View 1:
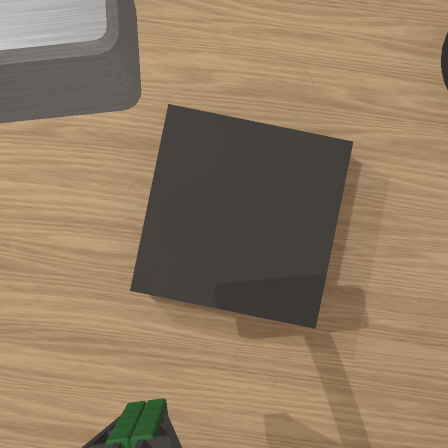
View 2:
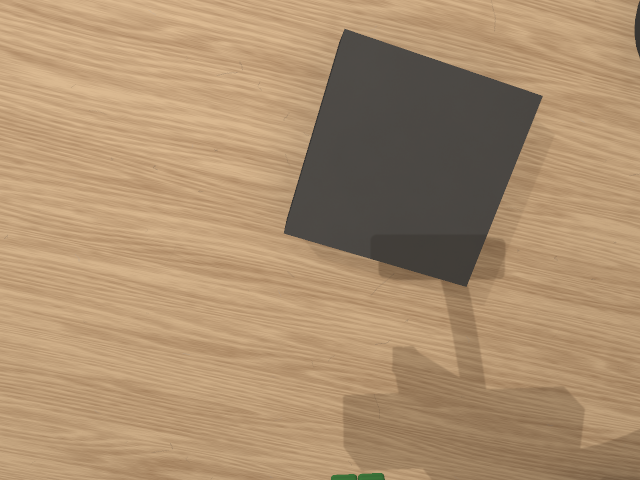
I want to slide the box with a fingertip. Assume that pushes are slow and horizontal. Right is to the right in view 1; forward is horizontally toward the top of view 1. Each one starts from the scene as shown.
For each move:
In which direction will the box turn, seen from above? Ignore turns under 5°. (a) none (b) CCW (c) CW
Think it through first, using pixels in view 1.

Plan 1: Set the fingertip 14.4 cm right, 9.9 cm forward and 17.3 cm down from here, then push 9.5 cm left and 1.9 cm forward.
Center of mass: (240, 216)
Path: (414, 182) to (260, 151)
Looking along the push, its line passes 4.2 cm right of the center of mass.
Pushing on the right turns it counterclockwise.
Answer: b

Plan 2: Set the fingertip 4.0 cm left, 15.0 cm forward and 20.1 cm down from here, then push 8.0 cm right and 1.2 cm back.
Center of mass: (240, 216)
Path: (124, 109) to (245, 127)
Looking along the push, its line passes 5.9 cm left of the center of mass.
Pushing on the left turns it clockwise.
Answer: c

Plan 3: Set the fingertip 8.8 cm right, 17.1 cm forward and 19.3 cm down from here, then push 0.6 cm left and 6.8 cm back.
Center of mass: (240, 216)
Path: (319, 74) to (310, 179)
Looking along the push, its line passes 4.3 cm left of the center of mass.
Pushing on the left turns it clockwise.
Answer: c

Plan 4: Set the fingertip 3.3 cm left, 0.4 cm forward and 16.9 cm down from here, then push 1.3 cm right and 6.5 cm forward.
Center of mass: (240, 216)
Path: (126, 337) to (148, 231)
Looking along the push, its line passes 5.4 cm left of the center of mass.
Pushing on the left turns it clockwise.
Answer: c

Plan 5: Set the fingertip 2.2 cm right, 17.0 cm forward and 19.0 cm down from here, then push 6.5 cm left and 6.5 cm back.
Center of mass: (240, 216)
Path: (217, 75) to (116, 175)
Looking along the push, its line passes 7.6 cm right of the center of mass.
Pushing on the right turns it counterclockwise.
Answer: b

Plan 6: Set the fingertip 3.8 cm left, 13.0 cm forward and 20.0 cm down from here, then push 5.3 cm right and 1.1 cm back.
Center of mass: (240, 216)
Path: (127, 138) to (206, 154)
Looking along the push, its line passes 3.6 cm left of the center of mass.
Pushing on the left turns it clockwise.
Answer: c
